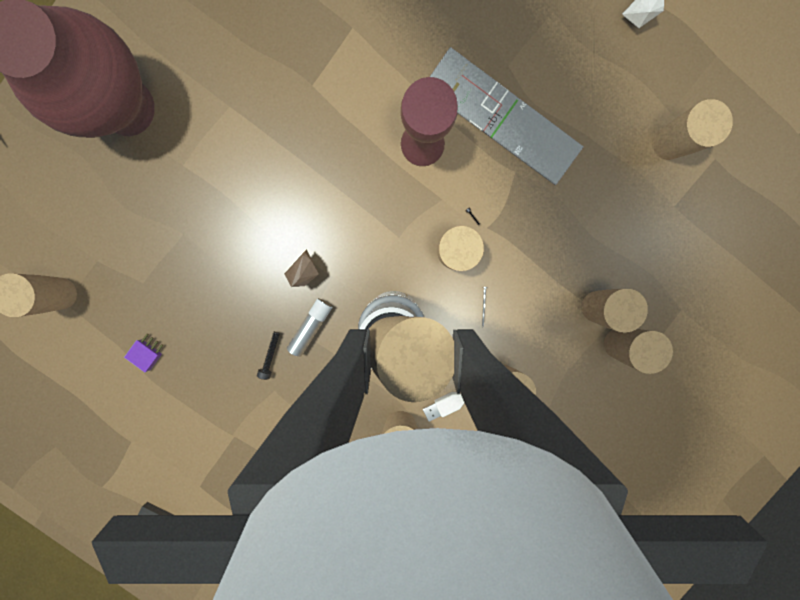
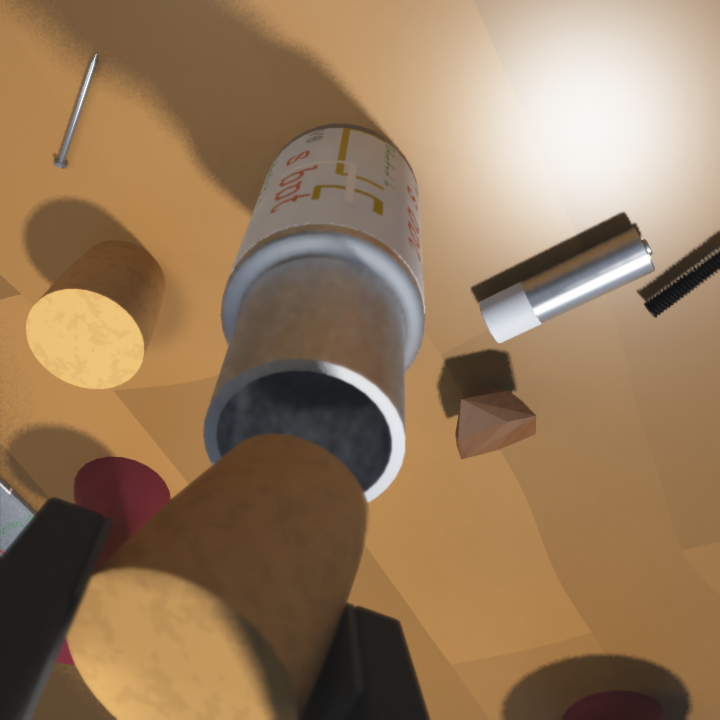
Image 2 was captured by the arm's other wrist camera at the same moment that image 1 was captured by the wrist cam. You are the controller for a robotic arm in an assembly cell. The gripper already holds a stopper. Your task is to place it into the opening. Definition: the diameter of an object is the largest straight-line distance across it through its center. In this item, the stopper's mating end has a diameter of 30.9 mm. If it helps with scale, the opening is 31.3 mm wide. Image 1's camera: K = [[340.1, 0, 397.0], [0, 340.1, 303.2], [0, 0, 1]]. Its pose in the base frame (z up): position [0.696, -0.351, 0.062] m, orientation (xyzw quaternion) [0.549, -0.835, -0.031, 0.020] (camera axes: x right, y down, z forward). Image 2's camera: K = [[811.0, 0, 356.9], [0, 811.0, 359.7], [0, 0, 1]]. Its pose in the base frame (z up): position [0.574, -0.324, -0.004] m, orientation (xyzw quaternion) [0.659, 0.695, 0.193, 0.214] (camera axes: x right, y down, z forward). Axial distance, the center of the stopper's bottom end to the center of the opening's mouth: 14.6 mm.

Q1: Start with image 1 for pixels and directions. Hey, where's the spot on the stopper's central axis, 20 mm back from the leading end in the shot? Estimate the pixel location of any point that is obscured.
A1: (404, 352)
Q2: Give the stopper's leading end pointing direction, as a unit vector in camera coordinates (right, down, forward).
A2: [-0.31, -0.04, 0.95]
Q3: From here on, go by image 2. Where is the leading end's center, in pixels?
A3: (292, 505)
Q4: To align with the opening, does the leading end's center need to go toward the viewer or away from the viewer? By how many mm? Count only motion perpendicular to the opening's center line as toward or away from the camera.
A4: 1.1 mm toward
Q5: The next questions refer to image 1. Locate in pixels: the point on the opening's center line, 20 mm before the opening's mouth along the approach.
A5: (390, 349)
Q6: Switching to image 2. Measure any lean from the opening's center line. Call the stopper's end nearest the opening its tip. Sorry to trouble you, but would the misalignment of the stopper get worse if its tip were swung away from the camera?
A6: Yes
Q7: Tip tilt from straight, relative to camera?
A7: 4° away from the camera.
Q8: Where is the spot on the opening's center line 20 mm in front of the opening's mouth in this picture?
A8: (291, 524)
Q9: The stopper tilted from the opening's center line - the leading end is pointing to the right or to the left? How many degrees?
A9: 18° right
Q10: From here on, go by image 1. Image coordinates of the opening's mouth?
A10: (391, 341)
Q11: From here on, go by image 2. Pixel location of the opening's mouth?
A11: (304, 443)
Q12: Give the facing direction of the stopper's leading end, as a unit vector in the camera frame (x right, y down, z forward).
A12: [0.33, -0.43, 0.84]
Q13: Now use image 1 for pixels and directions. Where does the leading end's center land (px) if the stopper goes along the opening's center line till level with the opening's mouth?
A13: (391, 339)
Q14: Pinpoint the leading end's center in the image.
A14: (390, 344)
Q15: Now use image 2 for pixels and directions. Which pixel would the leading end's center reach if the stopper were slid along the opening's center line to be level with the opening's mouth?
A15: (301, 447)
